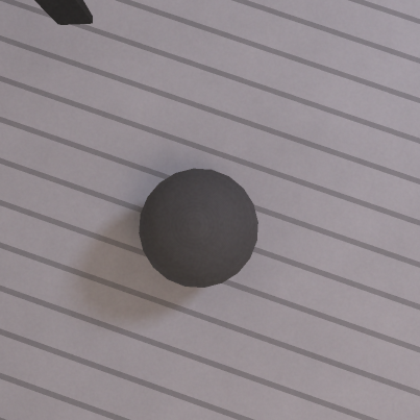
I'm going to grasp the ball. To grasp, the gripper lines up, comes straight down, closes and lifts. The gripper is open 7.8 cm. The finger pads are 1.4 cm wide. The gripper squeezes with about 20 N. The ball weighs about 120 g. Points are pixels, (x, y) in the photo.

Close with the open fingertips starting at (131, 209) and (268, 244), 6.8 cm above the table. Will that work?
No.
